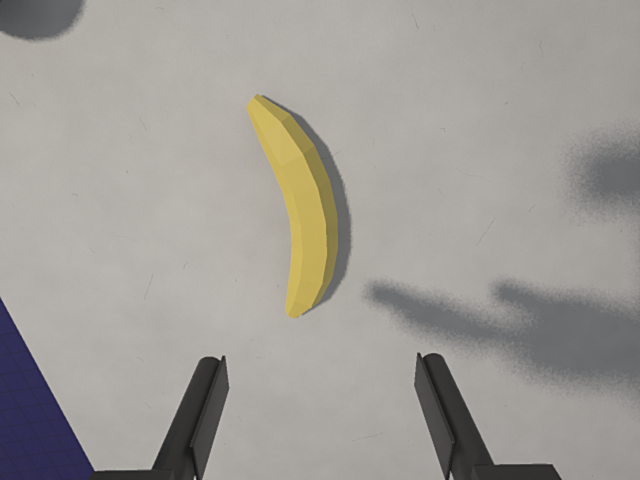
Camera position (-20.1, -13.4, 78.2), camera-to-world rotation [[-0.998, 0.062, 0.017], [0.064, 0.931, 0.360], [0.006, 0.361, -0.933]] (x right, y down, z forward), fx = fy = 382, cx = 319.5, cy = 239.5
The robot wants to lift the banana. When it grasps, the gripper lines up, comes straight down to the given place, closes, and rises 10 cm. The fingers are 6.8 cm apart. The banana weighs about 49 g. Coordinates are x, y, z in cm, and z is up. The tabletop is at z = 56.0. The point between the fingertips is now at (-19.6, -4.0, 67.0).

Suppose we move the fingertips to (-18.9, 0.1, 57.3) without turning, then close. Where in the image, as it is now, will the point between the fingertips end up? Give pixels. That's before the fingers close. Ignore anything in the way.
(312, 320)

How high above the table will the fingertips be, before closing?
1.3 cm

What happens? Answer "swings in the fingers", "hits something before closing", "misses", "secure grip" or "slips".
slips
